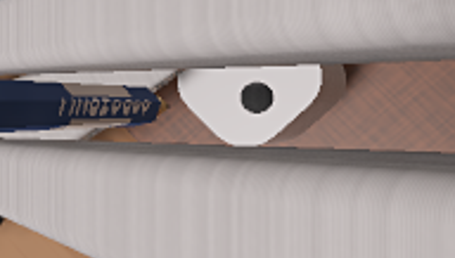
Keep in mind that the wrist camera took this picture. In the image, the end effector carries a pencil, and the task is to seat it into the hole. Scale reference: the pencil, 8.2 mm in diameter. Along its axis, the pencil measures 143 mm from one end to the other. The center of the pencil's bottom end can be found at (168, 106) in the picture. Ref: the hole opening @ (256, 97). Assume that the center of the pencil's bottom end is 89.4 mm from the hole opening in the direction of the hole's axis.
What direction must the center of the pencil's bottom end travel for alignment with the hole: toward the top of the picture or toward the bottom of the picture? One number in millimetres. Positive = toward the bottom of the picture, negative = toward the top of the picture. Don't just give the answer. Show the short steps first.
Leading end at (168, 106), hole at (256, 97)
Gap along the axis ≈ 89.4 mm
Pushed straight in, it lands at (255, 106)
Its miss has a component of 8.9 px toward the bottom of the picture
Scale that way ≈ 3.54 px/mm
Offset = 8.9 / 3.54 = 2.5 mm
Final answer: -2.5

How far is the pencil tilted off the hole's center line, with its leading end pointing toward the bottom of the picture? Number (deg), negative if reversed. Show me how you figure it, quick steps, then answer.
Leading end at (168, 106)
50 mm back along its center line: (89, 106)
If it were straight, that would be at (89, 106)
The difference has a component of 0.0 px toward the top of the picture
At about 5.7 px/mm, that's 0.0 / 5.7 = 0.0 mm
Its back end leans asin(0.0 / 50) = 0° that way
Final answer: 0

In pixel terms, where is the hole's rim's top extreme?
(256, 81)

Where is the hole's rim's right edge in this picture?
(273, 97)

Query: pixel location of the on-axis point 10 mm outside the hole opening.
(249, 97)

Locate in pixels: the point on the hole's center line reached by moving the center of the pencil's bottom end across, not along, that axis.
(169, 94)
